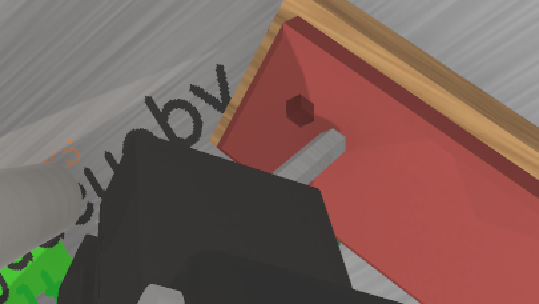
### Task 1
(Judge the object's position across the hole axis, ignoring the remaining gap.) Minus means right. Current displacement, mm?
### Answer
-6 mm
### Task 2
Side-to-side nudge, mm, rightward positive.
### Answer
-6 mm
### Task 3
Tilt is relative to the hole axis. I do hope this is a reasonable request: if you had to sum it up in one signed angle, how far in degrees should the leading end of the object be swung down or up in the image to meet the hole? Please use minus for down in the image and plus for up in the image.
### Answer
-3°
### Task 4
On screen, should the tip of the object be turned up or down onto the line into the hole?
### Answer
down
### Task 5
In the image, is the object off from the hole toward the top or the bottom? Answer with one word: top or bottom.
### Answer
bottom
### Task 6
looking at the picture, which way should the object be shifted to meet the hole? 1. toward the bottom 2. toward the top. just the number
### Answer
2
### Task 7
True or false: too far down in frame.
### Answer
True
